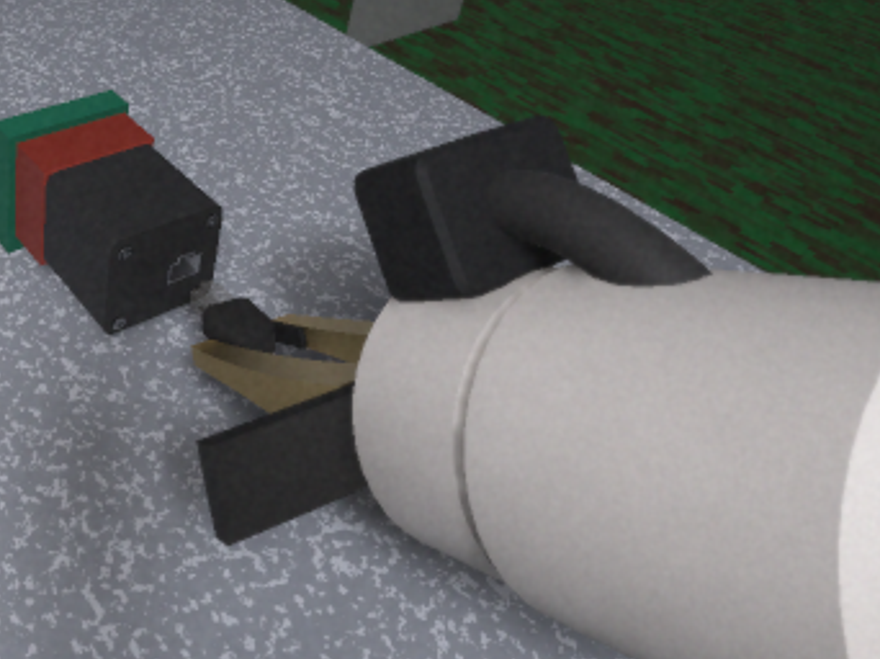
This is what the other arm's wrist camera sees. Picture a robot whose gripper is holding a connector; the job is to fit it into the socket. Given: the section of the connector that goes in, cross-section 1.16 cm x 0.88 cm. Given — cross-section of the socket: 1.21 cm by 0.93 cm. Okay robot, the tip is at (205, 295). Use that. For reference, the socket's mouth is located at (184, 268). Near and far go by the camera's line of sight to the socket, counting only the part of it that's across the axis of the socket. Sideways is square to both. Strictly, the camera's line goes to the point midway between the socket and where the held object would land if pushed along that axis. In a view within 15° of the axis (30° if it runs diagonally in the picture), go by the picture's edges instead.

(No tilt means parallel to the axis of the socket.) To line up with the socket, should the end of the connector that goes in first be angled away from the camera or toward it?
toward
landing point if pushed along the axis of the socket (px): (183, 273)
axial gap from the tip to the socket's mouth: 12.6 mm
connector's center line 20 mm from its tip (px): (233, 323)
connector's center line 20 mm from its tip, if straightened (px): (243, 333)
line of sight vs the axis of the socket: 55°
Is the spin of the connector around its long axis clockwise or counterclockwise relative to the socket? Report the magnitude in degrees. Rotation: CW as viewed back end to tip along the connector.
Unclear from this view: probably between 4° clockwise and 28° counterclockwise. I'd look again from closer, or from another side.
